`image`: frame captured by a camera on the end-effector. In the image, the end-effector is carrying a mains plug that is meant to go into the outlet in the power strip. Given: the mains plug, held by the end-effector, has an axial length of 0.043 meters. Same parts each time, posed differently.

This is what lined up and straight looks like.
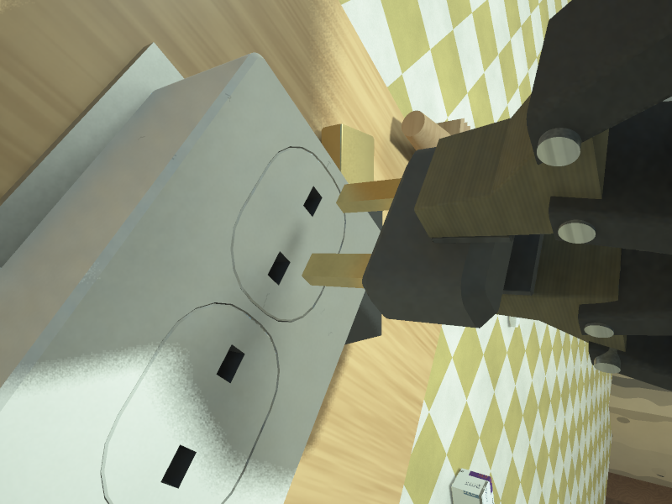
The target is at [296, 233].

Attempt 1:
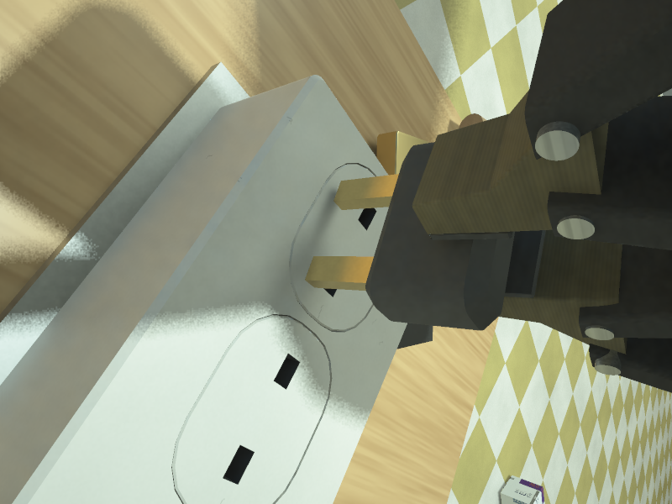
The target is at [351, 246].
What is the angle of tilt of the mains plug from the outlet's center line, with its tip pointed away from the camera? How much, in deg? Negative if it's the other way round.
-6.7

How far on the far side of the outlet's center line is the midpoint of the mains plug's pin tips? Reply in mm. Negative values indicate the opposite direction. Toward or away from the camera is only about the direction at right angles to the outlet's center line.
-11.9

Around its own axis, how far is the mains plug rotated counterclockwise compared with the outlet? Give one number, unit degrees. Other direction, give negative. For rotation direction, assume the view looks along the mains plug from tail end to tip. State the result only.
6.6

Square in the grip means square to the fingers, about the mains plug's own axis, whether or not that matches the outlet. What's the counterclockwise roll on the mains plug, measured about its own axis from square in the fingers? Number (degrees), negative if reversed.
6.6

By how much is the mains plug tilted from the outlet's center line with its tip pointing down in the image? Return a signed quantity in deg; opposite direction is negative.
1.6
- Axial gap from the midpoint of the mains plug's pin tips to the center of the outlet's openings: 2.4 mm

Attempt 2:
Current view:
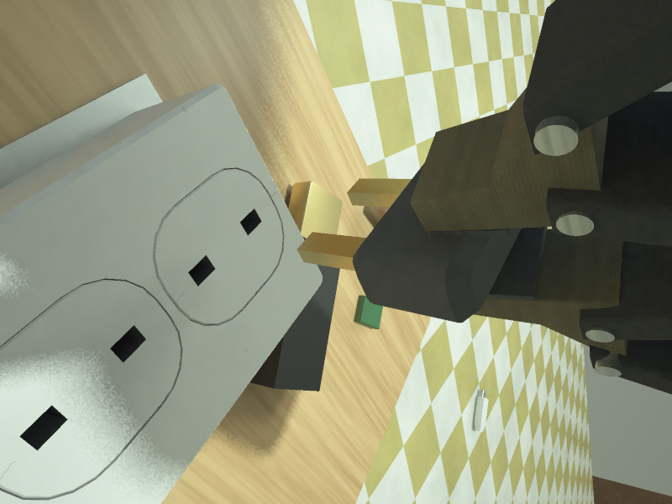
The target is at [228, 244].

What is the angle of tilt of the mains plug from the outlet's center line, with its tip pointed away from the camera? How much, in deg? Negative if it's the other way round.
3.1

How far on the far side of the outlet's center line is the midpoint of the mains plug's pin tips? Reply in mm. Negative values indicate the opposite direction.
6.9

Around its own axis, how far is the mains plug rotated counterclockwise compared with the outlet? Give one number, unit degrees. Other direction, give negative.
3.0

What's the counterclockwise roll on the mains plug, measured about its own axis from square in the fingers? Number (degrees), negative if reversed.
-12.0

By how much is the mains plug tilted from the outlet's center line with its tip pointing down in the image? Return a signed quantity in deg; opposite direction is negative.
-6.1
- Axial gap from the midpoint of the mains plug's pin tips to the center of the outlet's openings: 31.3 mm

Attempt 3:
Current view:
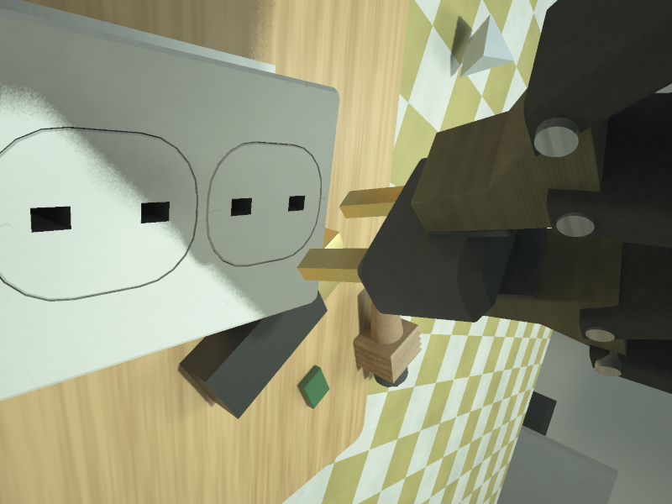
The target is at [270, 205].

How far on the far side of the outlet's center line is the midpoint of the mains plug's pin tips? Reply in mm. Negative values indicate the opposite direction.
-7.5

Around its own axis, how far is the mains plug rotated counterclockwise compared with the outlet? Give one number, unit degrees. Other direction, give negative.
35.8

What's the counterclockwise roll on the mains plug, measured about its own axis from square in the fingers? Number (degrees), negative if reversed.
-10.2

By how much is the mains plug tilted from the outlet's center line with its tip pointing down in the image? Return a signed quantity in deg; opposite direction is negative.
14.6
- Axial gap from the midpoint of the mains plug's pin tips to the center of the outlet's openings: 29.1 mm

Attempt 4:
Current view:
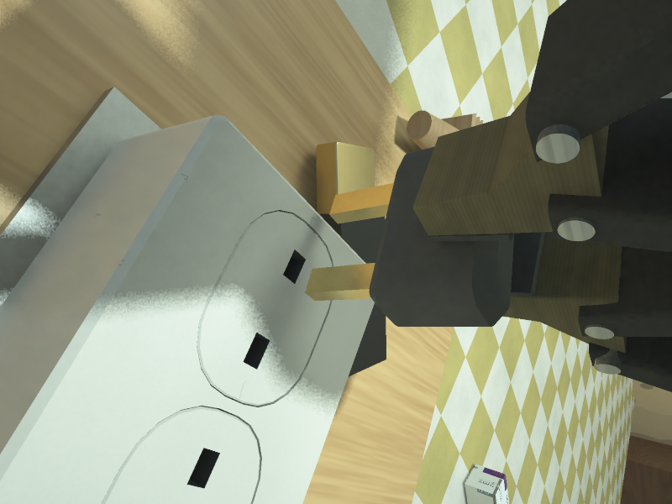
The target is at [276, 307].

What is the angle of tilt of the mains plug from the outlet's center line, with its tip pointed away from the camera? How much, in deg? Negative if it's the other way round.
-3.8

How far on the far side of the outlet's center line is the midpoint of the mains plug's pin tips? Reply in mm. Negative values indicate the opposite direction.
8.2

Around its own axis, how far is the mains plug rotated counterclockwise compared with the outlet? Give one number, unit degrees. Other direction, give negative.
-0.9

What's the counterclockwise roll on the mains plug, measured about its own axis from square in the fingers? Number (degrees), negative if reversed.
3.8

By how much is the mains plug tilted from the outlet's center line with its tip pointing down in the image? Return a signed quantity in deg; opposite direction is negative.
7.9
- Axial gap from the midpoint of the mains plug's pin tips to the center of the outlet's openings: 5.7 mm

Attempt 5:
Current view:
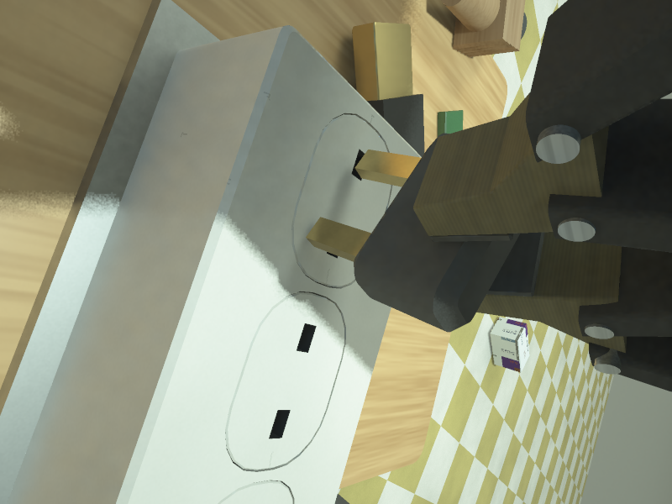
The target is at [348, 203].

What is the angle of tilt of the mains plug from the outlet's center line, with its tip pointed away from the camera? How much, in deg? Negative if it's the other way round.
3.7

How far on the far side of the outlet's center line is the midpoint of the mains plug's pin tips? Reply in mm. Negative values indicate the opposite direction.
-6.4

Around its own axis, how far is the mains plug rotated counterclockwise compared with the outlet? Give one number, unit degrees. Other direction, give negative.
-16.9

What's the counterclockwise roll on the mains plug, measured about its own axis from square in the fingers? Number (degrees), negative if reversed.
2.6

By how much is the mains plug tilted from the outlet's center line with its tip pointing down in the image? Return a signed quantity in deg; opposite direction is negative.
-6.5
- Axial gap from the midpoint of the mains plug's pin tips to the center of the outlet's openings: 2.3 mm

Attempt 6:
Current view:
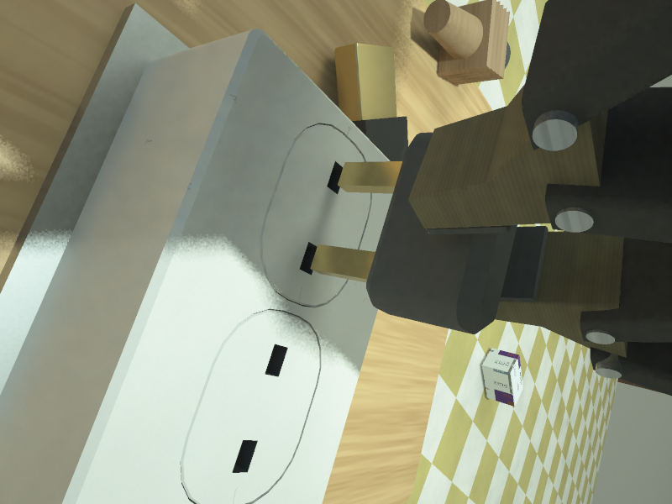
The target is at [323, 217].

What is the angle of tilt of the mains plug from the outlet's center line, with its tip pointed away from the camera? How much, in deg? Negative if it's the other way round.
0.2

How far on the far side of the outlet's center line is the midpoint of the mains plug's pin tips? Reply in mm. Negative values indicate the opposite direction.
0.1

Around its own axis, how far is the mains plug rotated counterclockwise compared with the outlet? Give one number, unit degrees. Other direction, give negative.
0.0

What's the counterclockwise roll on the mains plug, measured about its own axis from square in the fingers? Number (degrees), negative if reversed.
16.5

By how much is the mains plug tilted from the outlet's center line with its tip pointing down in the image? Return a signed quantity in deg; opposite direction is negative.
0.0
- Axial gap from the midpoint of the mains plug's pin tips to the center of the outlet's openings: 2.4 mm

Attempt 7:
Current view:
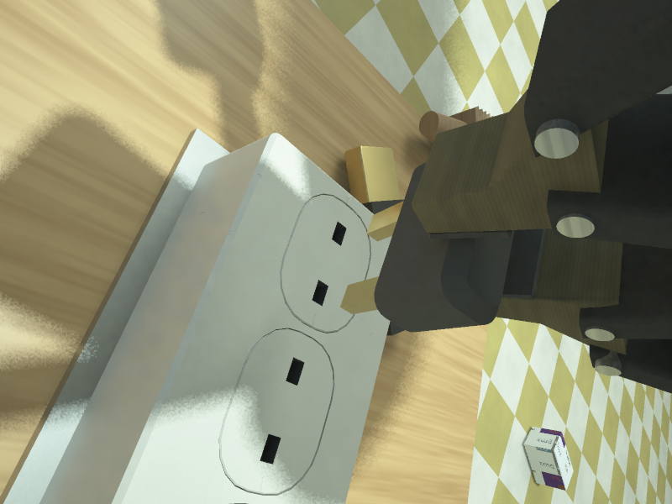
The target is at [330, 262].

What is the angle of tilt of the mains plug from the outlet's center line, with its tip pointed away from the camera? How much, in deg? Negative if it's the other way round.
10.9

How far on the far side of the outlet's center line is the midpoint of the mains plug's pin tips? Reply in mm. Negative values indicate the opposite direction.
-14.9

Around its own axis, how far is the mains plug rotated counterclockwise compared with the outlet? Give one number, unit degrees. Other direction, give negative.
-4.4

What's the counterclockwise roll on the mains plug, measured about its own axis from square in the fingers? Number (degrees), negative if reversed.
3.6

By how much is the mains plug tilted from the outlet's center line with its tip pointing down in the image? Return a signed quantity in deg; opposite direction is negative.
7.8
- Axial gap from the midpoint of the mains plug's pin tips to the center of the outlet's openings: 27.3 mm
